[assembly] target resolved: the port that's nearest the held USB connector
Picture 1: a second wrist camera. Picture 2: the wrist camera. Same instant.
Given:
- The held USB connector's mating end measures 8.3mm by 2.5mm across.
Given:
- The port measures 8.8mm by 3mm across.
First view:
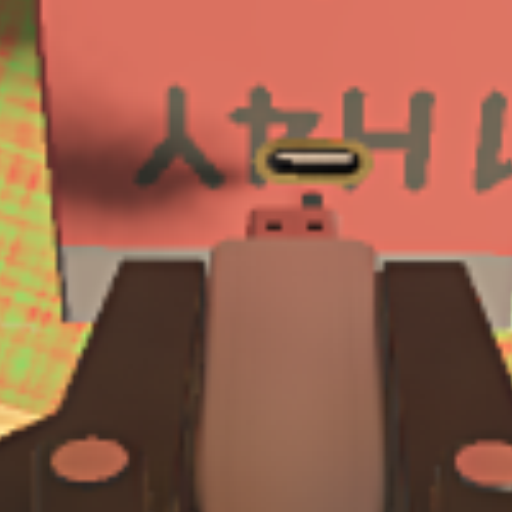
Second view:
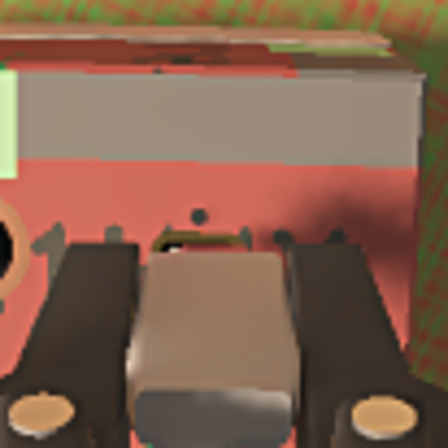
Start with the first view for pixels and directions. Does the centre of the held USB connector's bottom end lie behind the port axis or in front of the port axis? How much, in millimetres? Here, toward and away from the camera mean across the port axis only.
behind, 1.4 mm
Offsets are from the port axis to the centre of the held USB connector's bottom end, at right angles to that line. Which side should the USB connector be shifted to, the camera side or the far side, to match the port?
The camera side, 1.4 mm.
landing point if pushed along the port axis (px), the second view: (214, 241)
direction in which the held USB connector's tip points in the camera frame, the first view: [0.00, -0.59, 0.81]
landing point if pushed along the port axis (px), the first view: (294, 174)
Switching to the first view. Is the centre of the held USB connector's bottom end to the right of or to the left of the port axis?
left
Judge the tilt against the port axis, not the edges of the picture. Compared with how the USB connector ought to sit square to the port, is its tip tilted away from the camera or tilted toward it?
Away from the camera
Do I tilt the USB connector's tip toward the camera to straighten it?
Yes.
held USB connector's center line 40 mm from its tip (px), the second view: (212, 411)
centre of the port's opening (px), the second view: (198, 253)
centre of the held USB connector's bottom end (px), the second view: (214, 256)
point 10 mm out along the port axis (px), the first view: (314, 228)
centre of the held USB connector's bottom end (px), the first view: (293, 217)
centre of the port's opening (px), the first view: (314, 162)
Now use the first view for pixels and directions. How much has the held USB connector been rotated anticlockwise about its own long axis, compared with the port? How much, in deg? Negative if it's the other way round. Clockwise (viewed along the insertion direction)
1
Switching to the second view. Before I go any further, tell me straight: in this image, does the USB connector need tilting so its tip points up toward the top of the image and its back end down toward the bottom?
No
